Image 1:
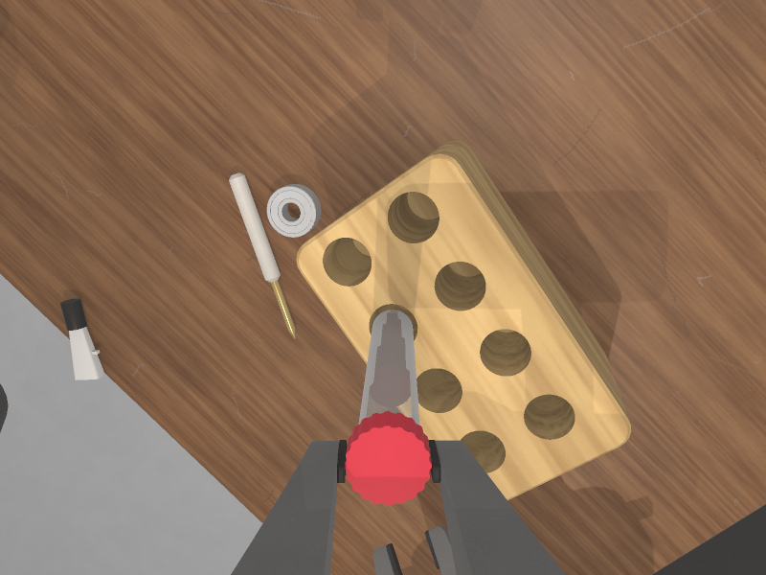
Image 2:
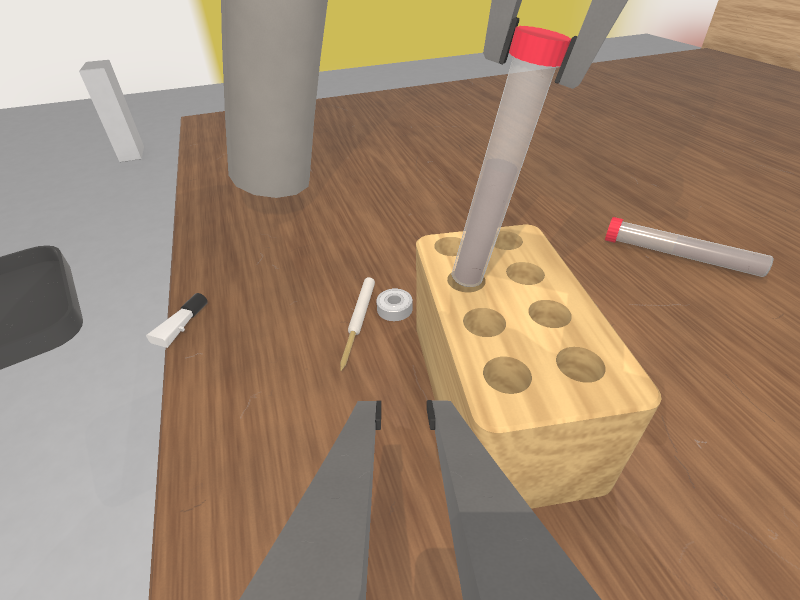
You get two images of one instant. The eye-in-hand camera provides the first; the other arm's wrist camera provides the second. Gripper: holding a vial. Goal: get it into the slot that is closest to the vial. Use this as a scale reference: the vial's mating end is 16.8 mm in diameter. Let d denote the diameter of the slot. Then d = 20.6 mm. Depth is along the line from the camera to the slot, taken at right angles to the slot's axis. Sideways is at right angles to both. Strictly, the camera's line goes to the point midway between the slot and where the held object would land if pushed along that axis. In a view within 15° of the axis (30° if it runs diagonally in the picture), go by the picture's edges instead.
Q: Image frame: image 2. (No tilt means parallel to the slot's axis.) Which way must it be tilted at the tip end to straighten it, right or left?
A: right
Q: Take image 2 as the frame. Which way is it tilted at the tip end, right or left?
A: left
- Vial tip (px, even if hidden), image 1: [392, 328]
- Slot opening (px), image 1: [393, 327]
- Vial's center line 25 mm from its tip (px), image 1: [391, 347]
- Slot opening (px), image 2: [466, 280]
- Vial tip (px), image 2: [466, 278]
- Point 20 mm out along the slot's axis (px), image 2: [469, 249]
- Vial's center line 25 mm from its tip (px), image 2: [478, 239]
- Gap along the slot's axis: 1.5 mm
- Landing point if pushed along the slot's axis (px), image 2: [466, 280]
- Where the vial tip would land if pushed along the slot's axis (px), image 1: [393, 327]
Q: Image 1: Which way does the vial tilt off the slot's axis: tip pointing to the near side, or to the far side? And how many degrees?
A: 7 degrees to the far side
